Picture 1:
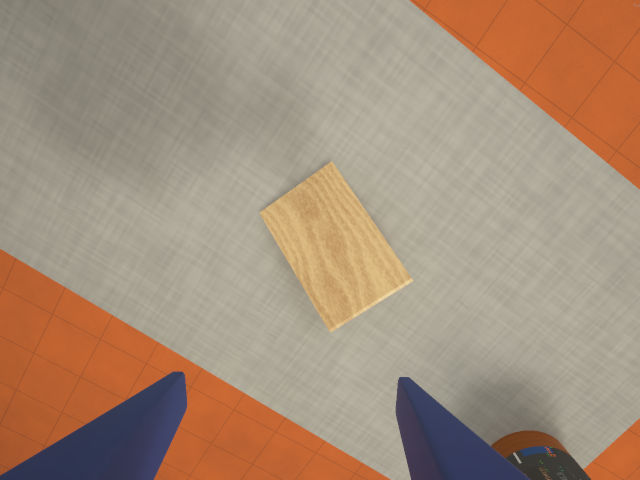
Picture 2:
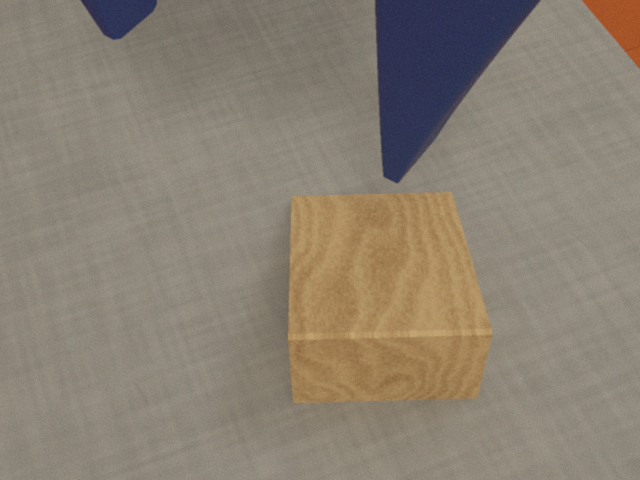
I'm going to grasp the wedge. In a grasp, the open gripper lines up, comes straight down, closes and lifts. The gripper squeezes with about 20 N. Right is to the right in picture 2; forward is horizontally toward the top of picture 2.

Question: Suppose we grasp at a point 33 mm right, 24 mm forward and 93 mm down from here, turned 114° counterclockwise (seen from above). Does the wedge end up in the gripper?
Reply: No
